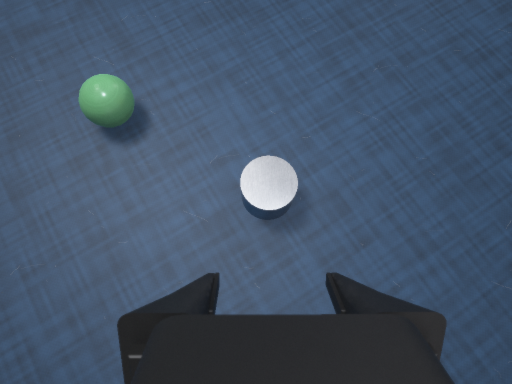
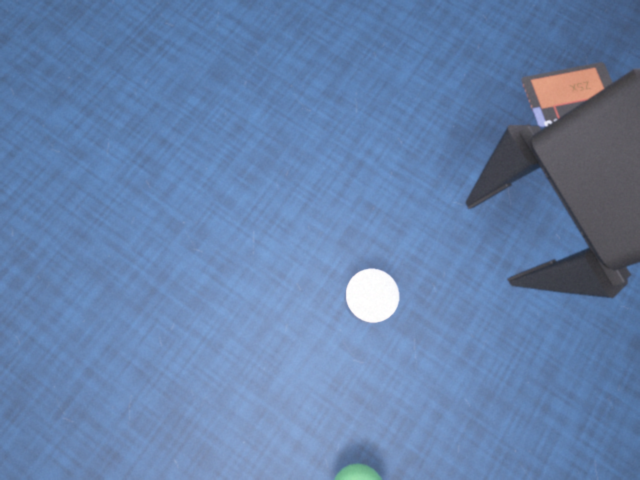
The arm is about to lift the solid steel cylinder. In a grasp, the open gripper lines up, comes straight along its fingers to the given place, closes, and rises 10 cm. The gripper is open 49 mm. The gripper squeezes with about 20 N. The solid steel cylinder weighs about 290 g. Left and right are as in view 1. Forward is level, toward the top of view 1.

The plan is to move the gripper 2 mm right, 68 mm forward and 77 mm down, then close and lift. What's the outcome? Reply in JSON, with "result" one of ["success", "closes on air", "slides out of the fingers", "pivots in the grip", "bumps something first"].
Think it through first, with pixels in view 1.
Open fingertips: (233, 190) and (301, 190)
Their height above the table: 19 mm
Way in: clear.
The fingers overlap it by 15 mm from their tips.
Width at the pads: 39 mm
Once gripped, the pads press on it head-on.
Weight: about 290 g
Center of mass: (268, 188)
The pads can hold that.
Answer: {"result": "success"}

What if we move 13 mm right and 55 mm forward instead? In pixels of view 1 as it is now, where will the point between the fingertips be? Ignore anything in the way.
(297, 167)

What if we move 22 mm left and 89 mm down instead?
(234, 288)

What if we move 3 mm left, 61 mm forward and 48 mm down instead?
(263, 186)

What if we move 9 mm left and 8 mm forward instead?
(254, 261)
